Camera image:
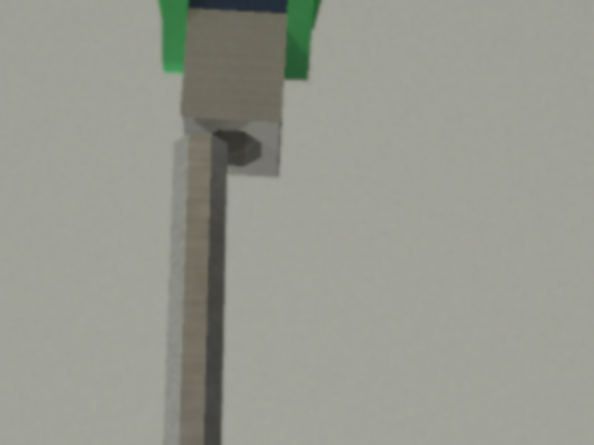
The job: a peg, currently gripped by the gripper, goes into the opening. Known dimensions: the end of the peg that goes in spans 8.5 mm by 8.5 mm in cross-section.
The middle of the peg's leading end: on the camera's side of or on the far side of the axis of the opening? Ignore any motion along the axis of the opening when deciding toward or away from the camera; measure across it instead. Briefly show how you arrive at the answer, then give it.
Tip at [201, 149], opening at [231, 148]
Gap along the axis ≈ 1.9 mm
Pushed straight in, it lands at [201, 139]
Its miss has a component of 6.7 px towards the camera
Scale that way ≈ 3.65 px/mm
Offset = 6.7 / 3.65 = 1.8 mm
Answer: Camera's side
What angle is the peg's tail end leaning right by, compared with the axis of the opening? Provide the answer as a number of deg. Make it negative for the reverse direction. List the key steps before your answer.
Tip at [201, 149]
30 mm back along its center line: [196, 319]
If it were straight, that would be at [188, 319]
The difference has a component of 7.6 px right
At about 6.56 px/mm, that's 7.6 / 6.56 = 1.2 mm
Its tail end leans asin(1.2 / 30) = 2° that way, so its tip points left
Answer: 2
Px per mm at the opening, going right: 6.1
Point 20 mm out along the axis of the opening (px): [224, 258]
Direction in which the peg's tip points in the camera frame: [0.00, -0.96, 0.28]
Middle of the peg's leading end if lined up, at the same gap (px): [231, 158]
